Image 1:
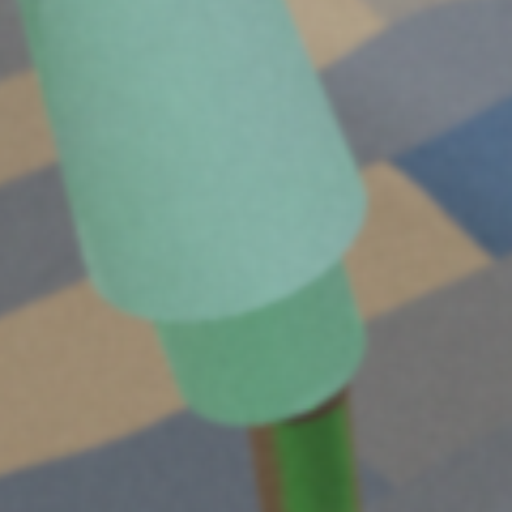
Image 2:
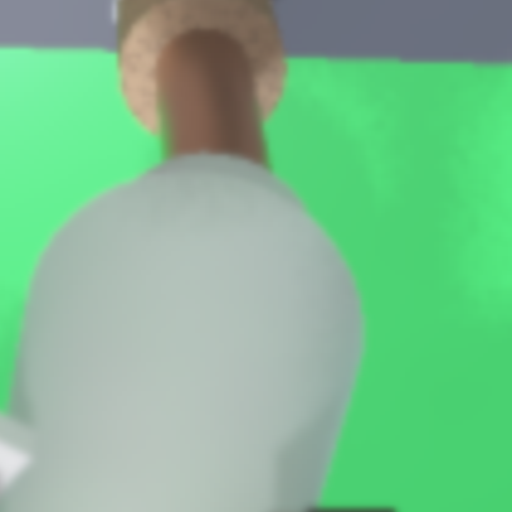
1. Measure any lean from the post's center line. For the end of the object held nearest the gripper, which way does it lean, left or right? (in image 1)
left
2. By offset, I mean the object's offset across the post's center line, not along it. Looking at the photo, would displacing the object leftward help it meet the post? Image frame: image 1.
No
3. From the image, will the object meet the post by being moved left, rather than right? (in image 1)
No
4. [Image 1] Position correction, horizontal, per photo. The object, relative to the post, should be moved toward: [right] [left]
Right
